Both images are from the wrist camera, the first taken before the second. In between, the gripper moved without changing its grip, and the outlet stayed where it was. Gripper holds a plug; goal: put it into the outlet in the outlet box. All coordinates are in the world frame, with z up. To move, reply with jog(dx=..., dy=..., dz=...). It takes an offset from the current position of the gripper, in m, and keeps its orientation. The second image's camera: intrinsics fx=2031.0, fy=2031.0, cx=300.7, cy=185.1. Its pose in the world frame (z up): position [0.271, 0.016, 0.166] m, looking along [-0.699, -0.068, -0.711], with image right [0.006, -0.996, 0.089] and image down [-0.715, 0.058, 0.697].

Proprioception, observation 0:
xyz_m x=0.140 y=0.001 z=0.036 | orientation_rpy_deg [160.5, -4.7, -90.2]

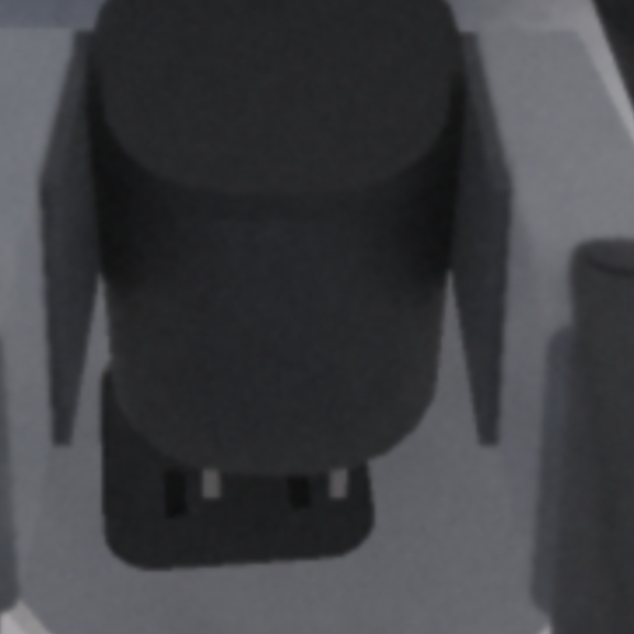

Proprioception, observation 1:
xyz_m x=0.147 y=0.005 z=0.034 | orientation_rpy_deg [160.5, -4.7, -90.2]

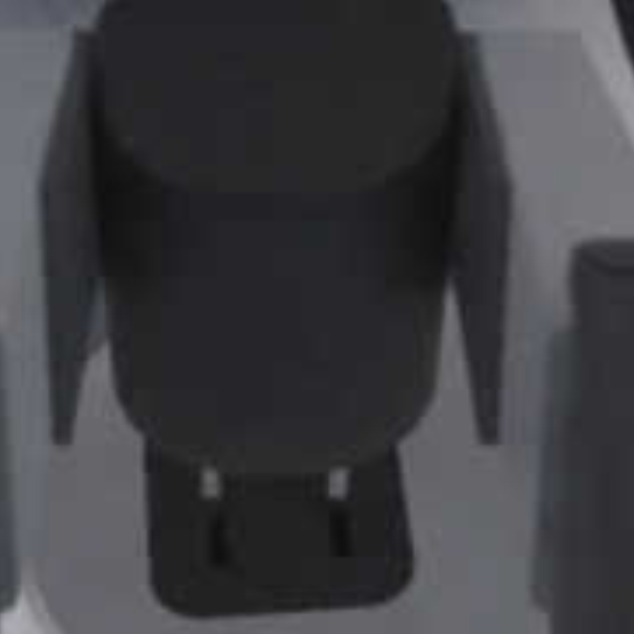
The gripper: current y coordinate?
0.005
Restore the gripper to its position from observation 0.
jog(dx=-0.007, dy=-0.004, dz=0.002)
